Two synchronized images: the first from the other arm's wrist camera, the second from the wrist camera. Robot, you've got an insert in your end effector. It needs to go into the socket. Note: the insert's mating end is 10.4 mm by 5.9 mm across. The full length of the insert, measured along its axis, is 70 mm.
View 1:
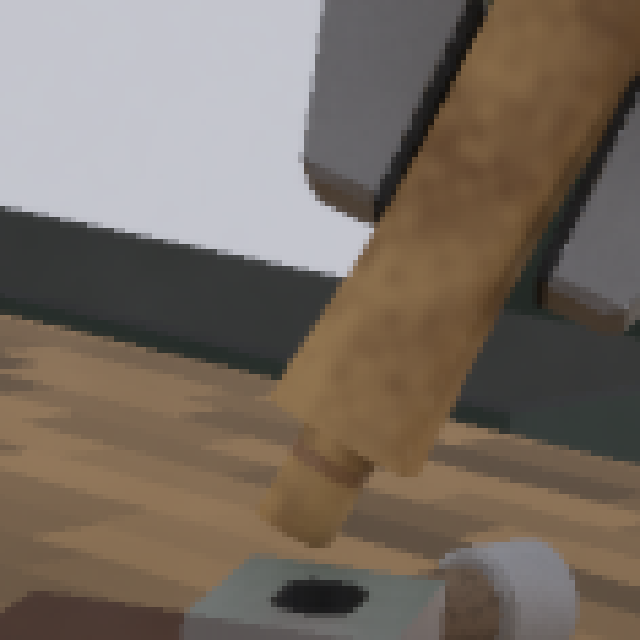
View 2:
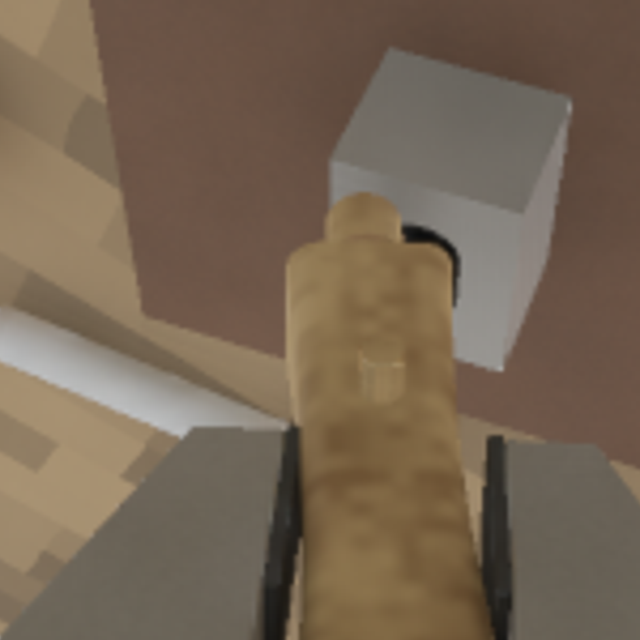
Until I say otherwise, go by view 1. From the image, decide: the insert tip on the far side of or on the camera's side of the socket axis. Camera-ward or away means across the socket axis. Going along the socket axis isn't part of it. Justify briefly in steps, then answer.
View 1: tip at (293, 529), socket at (320, 596)
View 2: tip at (362, 242), socket at (420, 271)
Let g be the gap along the axis, d the offset away from view 1's camera, and s the offset to the right in view 1
s ≈ -2.5 mm
In view 1 it looks 5.2 mm out along the axis: 0.97 g + 0.26 d = 5.2
In view 2 it looks -0.2 mm out along the axis: 0.78 g - 0.56 d - 0.28 s = -0.2
Solving: g = 3.6 mm, d = 6.6 mm
Answer: Far side
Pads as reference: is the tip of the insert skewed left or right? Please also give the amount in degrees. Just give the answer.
5 degrees left
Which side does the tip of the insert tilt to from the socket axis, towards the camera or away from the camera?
Towards
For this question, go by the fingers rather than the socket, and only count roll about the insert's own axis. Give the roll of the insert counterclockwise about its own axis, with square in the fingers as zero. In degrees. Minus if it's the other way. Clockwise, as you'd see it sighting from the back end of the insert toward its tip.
-1
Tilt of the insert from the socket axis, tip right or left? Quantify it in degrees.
24 degrees left
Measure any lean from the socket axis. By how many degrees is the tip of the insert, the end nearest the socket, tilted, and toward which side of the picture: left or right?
24° to the left
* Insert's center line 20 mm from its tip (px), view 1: (417, 308)
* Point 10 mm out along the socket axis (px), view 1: (330, 471)
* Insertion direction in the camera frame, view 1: [-0.09, 0.93, 0.34]
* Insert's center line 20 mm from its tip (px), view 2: (374, 418)
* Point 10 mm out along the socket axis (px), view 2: (379, 360)
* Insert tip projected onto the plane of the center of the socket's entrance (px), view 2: (377, 210)
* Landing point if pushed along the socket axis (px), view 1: (290, 572)
